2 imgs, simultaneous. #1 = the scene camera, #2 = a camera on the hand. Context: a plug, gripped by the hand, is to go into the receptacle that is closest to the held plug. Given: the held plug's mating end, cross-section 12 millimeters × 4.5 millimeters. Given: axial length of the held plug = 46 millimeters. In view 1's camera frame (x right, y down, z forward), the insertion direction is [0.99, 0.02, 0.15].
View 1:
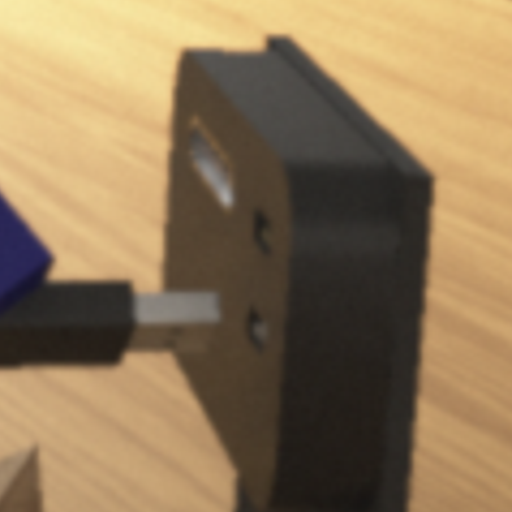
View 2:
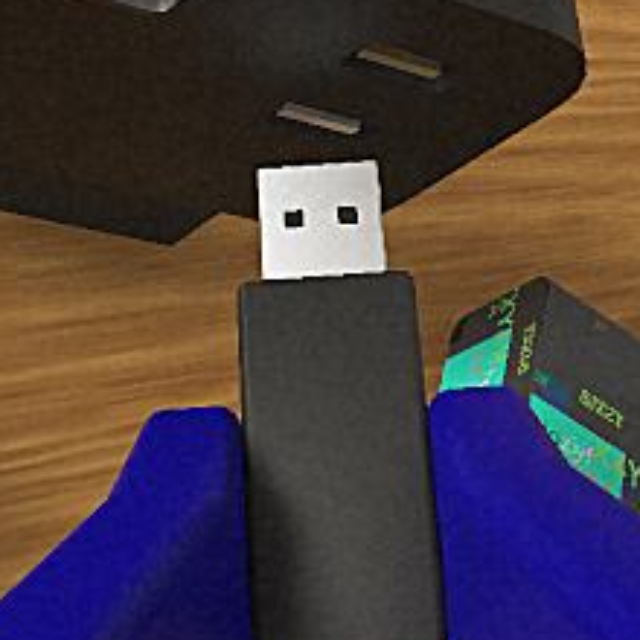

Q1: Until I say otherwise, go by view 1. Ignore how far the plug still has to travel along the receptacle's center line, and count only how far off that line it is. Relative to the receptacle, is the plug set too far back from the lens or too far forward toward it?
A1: Too far back from the lens, 1 mm.

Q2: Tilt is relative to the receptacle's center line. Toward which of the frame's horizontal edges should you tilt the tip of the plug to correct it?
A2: Toward the bottom edge

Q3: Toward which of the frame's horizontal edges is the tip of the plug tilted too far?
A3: Toward the top edge

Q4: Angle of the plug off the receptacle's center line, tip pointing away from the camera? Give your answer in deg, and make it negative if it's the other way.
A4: +1

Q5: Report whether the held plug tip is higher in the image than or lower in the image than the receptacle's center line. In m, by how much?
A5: Higher, 0.001 m

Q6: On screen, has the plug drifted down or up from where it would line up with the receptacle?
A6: Up

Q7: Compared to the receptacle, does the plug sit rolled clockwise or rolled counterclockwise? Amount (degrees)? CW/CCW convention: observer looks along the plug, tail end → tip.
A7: Counterclockwise, 37°

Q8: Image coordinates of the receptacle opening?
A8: (255, 329)

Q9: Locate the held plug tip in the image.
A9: (212, 322)

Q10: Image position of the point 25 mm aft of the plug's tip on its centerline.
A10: (33, 325)

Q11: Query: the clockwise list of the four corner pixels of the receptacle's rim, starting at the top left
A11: (249, 301), (265, 324), (262, 358), (247, 334)

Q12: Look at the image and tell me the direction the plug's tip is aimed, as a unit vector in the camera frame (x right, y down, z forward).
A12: [0.99, -0.01, 0.16]

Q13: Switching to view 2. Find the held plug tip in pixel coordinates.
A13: (317, 172)

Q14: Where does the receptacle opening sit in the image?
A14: (323, 125)

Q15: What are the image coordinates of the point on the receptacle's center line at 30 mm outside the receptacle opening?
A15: (343, 415)

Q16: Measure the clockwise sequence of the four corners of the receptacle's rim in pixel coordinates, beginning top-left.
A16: (261, 121), (287, 102), (385, 128), (358, 147)

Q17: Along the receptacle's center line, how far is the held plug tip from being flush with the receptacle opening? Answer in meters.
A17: 0.006 m

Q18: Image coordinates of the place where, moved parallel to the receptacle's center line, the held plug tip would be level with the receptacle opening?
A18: (314, 119)

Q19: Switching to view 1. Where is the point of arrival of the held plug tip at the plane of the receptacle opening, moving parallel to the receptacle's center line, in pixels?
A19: (254, 322)
